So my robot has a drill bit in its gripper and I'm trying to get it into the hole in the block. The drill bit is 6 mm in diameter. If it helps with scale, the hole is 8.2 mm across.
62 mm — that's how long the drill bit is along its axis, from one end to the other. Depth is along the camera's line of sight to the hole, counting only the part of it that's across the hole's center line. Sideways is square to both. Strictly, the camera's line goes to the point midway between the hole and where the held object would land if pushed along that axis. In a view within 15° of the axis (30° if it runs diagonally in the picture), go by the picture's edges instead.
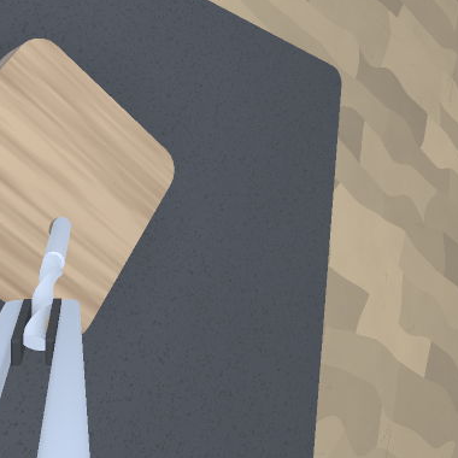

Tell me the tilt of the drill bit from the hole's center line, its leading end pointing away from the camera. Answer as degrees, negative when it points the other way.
22

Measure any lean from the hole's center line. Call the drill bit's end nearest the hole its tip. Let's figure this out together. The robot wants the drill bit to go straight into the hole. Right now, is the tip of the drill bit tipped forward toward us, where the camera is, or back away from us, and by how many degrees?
Back away from us, 22 degrees.

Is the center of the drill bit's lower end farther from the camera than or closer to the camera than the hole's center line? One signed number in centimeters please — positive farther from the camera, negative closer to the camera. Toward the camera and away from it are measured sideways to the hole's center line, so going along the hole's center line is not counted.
-0.4

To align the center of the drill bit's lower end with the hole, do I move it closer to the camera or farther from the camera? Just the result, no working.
farther

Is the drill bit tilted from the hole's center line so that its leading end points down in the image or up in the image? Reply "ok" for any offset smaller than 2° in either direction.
up

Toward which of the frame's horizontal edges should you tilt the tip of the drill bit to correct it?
Toward the bottom edge

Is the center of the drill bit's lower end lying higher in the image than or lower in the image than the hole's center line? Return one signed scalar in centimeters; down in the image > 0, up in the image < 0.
-0.1

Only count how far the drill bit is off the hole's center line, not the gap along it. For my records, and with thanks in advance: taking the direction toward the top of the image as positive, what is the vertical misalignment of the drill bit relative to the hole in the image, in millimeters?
+1 mm

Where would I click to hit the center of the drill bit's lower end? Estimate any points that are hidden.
(62, 225)

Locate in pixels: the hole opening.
(59, 229)

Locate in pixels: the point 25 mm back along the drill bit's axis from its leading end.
(54, 258)

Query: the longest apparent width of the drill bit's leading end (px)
14

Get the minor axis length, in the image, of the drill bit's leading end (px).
14

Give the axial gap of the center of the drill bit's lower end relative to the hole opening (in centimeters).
0.9

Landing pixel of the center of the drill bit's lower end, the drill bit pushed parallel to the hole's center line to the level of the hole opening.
(52, 221)
